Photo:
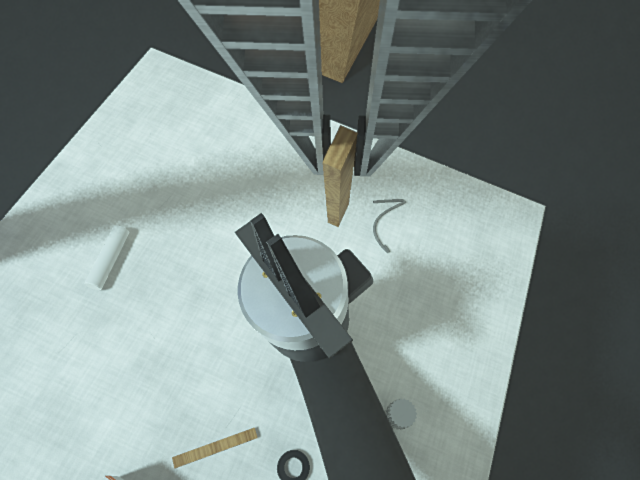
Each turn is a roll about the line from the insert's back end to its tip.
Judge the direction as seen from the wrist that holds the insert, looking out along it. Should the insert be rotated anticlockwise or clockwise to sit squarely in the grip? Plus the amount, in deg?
22° anticlockwise
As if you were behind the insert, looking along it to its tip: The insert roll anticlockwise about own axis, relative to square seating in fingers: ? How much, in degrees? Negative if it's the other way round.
-22
